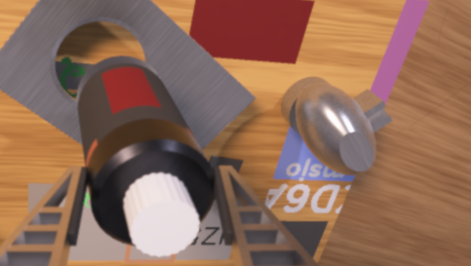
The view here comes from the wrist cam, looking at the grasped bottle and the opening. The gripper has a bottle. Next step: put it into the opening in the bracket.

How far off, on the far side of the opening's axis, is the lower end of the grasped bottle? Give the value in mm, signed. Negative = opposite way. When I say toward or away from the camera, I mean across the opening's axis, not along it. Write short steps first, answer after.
Leading end at [120, 96], opening at [100, 67]
Gap along the axis ≈ 30.0 mm
Pushed straight in, it lands at [113, 67]
Its miss has a component of 3.3 px further from the camera
Scale that way ≈ 2.18 px/mm
Offset = 3.3 / 2.18 = 1.5 mm
=> 1.5
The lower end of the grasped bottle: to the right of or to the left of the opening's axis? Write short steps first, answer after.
Leading end at [120, 96], opening at [100, 67]
Gap along the axis ≈ 30.0 mm
Pushed straight in, it lands at [113, 67]
Its miss has a component of 11.7 px to the right
Scale that way ≈ 2.3 px/mm
Offset = 11.7 / 2.3 = 5.1 mm
=> Right
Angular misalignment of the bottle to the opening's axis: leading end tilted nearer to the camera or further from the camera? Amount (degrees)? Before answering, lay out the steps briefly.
If it were straight, the bottle would be seen about 25° from end-on
It's seen about 23° from end-on
Its tail end leans 25 - 23 = 2° nearer to the camera, so its leading end points further from the camera
=> Further, 2 degrees
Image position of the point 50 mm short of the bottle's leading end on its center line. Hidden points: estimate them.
[141, 159]
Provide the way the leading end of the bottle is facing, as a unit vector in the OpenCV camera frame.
[-0.18, -0.49, 0.85]
